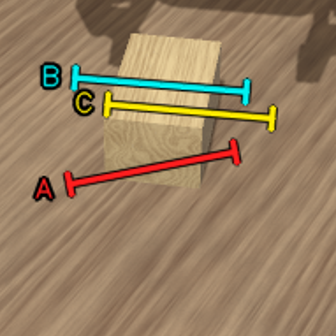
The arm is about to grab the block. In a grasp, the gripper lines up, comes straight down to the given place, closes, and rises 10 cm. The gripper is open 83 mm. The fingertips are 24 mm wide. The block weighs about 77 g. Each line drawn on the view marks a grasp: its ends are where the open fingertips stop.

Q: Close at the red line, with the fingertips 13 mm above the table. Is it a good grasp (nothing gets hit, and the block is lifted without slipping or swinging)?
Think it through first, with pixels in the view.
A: Open fingertips: [69, 184] and [235, 152]
Way in: clear.
The fingers overlap it by 24 mm from their tips.
They meet a corner or a slope.
That's too steep for friction to hold.
Answer: No
